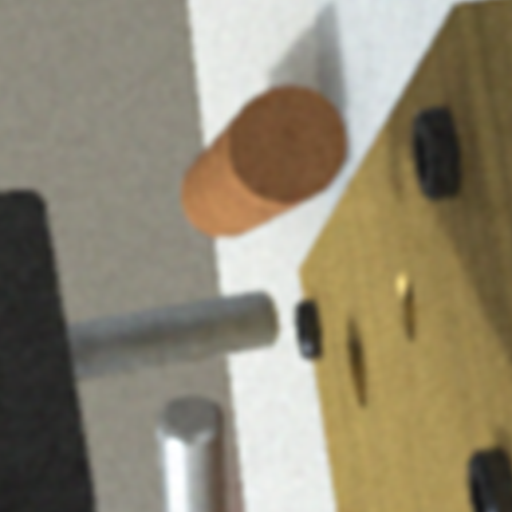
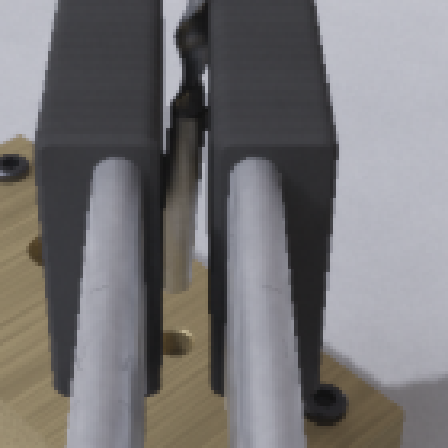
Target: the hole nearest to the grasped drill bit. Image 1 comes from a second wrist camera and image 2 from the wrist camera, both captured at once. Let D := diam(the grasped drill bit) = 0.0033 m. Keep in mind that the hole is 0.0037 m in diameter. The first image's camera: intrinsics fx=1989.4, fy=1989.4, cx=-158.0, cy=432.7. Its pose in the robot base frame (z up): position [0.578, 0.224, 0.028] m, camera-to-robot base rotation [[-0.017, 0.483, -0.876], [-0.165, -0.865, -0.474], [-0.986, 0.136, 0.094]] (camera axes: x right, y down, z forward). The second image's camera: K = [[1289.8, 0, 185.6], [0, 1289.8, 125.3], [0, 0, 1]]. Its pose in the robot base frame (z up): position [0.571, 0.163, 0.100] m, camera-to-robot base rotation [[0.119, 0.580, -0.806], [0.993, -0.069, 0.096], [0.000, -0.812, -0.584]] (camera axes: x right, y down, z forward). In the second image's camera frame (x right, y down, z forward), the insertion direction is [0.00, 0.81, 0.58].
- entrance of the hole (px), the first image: [407, 307]
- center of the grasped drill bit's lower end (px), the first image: [272, 317]
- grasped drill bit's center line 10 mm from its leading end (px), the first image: [97, 348]
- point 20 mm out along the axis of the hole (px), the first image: [44, 357]
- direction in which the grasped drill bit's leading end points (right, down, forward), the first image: [0.98, -0.17, 0.06]
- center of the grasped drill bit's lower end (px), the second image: [173, 283]
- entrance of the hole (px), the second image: [175, 342]
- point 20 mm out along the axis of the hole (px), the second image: [173, 186]
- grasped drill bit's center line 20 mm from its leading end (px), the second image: [185, 138]
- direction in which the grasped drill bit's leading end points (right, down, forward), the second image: [-0.06, 0.72, 0.70]
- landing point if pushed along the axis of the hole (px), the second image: [174, 335]
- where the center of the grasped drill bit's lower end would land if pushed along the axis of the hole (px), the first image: [403, 299]

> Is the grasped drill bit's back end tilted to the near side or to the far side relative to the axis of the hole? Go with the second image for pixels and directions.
near side

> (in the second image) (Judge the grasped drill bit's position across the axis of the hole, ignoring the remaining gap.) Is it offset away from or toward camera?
Away

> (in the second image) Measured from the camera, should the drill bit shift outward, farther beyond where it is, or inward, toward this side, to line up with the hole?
Inward

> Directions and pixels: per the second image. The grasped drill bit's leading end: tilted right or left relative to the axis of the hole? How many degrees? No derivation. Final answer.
3 degrees left

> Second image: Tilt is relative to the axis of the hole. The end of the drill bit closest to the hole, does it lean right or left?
It leans left.
